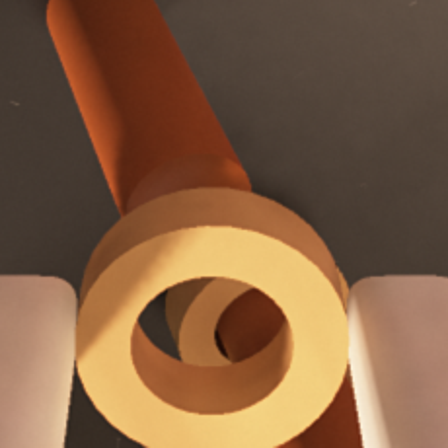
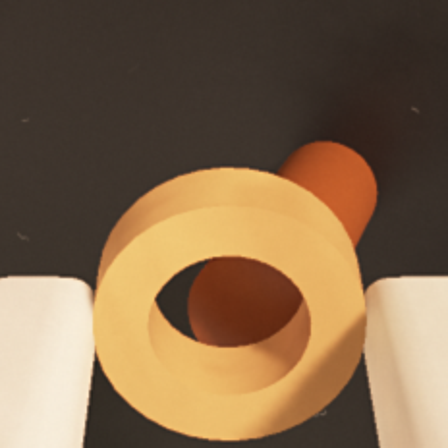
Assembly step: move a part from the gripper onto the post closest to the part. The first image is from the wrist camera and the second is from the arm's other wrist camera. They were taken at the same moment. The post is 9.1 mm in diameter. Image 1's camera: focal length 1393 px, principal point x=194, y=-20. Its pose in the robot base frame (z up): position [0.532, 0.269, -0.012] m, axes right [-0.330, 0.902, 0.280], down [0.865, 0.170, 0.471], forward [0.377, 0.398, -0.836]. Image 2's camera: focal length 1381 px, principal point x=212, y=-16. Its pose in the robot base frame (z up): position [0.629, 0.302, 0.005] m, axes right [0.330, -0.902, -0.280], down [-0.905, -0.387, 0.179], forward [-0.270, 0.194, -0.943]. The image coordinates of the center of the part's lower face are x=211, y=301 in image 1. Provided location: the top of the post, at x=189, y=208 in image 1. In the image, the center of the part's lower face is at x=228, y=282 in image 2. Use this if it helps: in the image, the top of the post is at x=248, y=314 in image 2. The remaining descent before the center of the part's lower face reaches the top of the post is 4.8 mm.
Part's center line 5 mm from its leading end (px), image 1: x=211, y=344
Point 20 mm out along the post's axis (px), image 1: x=286, y=421
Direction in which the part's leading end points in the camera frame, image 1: [0.00, -0.34, 0.94]
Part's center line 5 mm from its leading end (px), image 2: x=229, y=324
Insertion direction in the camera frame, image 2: [0.28, -0.18, 0.94]
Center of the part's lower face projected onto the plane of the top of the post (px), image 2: x=246, y=256
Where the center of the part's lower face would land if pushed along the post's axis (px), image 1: x=191, y=256
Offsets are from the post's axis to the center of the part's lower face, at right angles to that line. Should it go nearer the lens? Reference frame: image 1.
Yes
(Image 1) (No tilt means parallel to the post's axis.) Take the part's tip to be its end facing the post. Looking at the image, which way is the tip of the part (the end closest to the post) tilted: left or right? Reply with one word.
right
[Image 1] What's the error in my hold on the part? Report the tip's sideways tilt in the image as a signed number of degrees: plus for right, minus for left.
12°
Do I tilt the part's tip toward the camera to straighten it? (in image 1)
Yes.
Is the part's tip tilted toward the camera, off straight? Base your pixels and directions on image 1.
No.
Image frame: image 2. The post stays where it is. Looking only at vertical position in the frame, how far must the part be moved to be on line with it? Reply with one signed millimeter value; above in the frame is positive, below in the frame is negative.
-4 mm
